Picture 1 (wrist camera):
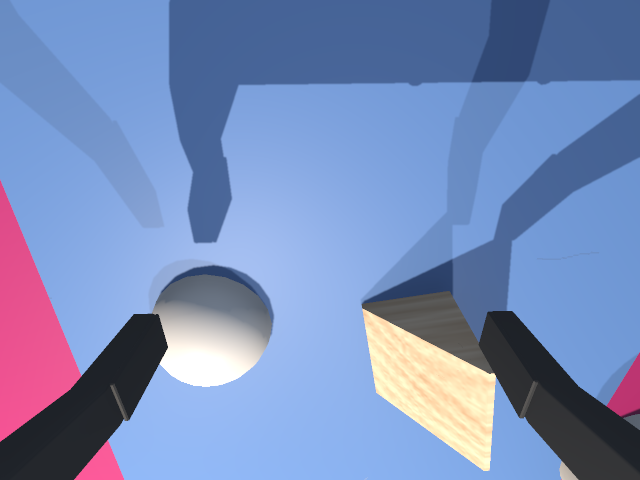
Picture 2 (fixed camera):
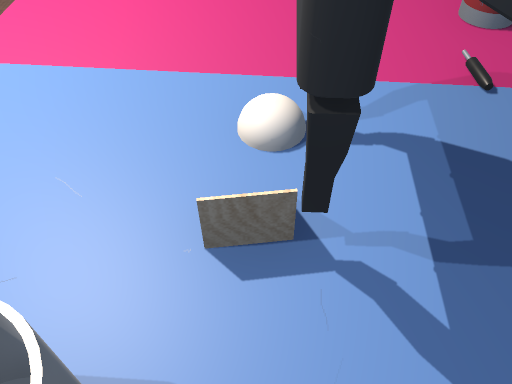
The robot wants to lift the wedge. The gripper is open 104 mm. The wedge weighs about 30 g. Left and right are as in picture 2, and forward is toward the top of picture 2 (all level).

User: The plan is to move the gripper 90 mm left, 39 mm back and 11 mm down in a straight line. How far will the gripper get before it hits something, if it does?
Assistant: About 3 mm
